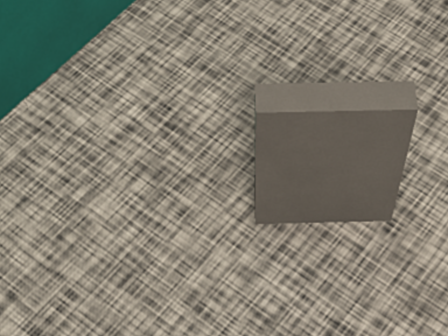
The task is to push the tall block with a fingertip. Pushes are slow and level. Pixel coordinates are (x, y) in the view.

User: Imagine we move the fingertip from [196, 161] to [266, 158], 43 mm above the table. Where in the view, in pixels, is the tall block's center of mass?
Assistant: [328, 158]

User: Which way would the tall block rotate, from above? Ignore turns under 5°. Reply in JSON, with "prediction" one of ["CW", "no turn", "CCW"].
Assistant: {"prediction": "no turn"}
